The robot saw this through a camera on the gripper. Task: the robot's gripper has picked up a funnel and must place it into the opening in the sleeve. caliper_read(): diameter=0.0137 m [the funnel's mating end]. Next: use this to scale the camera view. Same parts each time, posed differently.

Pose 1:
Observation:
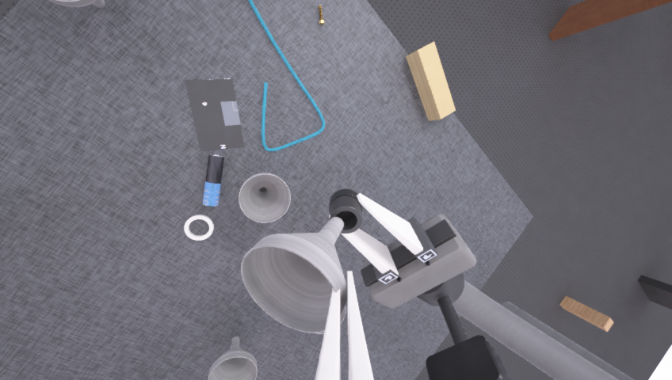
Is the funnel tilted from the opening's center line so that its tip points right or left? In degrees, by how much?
right, 20.9 degrees
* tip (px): [337, 223]
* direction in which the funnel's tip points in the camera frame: [0.36, -0.43, 0.83]
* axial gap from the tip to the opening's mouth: 3 mm

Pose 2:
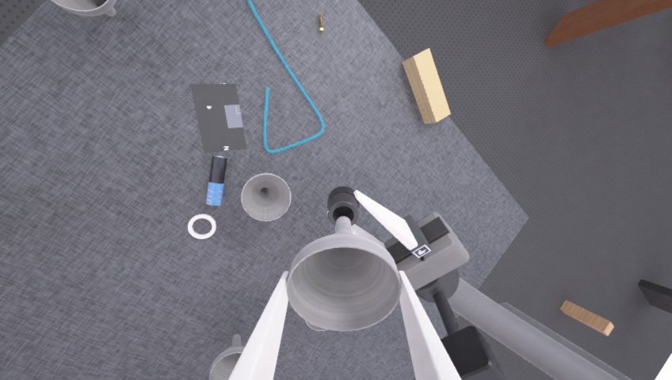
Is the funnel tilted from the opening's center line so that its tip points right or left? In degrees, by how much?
0.0 degrees
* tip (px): [343, 222]
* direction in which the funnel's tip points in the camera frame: [0.00, -0.43, 0.90]
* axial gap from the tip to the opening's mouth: 11 mm

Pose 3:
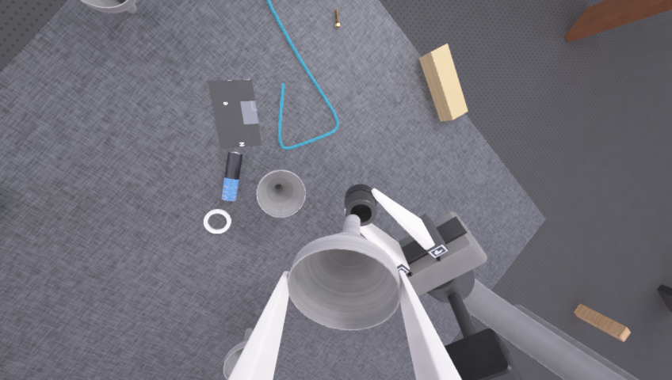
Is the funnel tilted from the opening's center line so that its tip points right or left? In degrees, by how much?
right, 4.4 degrees
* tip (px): [352, 220]
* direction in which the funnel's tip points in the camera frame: [0.12, -0.46, 0.88]
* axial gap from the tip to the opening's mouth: 11 mm
